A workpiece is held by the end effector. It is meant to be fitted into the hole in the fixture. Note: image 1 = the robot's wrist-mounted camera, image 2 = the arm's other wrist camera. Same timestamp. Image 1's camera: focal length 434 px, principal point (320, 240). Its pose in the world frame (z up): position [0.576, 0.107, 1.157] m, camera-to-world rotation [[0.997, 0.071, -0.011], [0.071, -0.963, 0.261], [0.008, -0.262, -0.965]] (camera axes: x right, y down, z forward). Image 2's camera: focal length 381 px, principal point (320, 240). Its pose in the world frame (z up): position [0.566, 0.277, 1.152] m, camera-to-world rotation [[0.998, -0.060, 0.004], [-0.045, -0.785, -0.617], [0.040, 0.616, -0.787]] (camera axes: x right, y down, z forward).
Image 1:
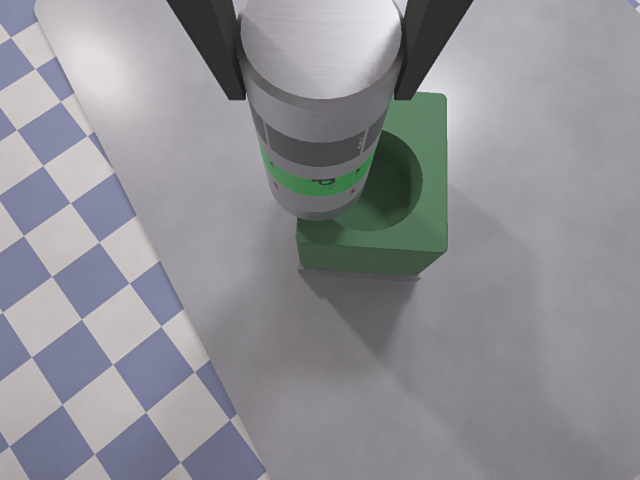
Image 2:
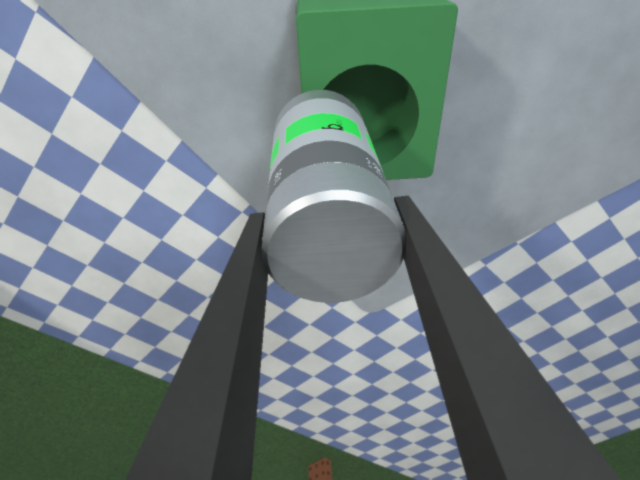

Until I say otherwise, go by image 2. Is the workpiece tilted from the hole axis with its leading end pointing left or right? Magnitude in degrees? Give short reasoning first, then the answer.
Leading end at (319, 134)
50 mm back along its center line: (325, 180)
If it were straight, that would be at (323, 180)
The difference has a component of 1.4 px right
At about 2.28 px/mm, that's 1.4 / 2.28 = 0.6 mm
Its back end leans asin(0.6 / 50) = 1° that way, so its leading end points left
Final answer: left, 1 degree

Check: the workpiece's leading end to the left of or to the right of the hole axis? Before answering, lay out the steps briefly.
Leading end at (319, 134), hole at (365, 121)
Gap along the axis ≈ 6.0 mm
Pushed straight in, it lands at (319, 130)
Its miss has a component of 47.6 px left
Scale that way ≈ 1.83 px/mm
Offset = 47.6 / 1.83 = 26.0 mm
Final answer: left
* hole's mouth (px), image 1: (366, 177)
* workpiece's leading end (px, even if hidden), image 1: (316, 176)
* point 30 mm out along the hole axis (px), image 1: (374, 151)
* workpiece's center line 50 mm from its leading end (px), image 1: (318, 124)
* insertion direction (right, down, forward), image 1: [-0.01, 0.26, 0.97]
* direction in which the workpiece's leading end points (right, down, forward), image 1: [-0.02, 0.26, 0.97]
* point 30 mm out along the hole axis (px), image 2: (374, 144)
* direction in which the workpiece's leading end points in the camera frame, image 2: [-0.05, -0.61, 0.79]
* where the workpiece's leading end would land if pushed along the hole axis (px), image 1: (316, 180)
